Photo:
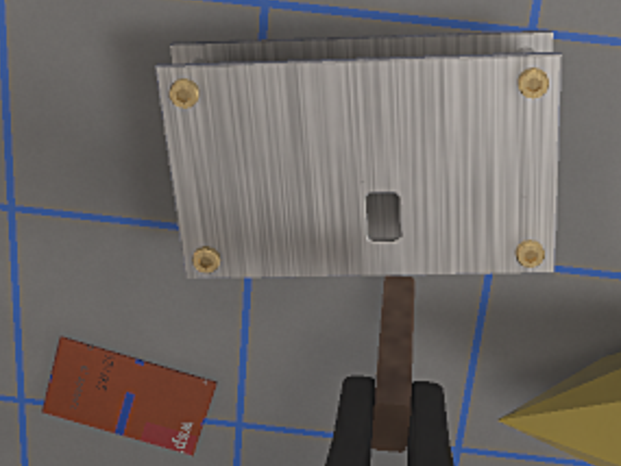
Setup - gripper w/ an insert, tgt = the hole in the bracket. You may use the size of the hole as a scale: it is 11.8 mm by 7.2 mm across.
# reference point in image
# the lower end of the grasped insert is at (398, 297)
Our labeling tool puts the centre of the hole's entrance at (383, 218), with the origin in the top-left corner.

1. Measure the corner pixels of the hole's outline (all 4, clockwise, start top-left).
(364, 193), (399, 192), (401, 242), (367, 242)

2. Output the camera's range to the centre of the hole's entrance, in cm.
21.0 cm

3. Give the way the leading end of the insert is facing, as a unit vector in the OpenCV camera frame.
[0.07, -0.46, 0.88]

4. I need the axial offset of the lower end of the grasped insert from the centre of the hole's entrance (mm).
13 mm

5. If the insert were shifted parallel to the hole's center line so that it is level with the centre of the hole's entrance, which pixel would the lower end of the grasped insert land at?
(398, 264)

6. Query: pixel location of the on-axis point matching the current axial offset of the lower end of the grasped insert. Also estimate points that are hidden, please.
(381, 249)

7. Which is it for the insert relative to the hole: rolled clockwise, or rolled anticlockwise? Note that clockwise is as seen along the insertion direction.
Clockwise

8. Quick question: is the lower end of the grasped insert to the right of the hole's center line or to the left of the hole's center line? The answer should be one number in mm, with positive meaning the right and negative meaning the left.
4

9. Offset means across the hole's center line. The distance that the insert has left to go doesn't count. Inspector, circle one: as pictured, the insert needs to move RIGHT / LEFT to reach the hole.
Left

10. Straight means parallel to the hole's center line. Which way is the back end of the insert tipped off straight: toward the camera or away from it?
The back end is tipped away from the camera.

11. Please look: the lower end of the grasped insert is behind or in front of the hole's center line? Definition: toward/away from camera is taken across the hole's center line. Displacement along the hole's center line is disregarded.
Behind

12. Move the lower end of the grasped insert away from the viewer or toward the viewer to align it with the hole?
Toward

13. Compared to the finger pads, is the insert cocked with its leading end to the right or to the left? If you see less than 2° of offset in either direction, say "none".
none

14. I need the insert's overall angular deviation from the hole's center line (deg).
4°
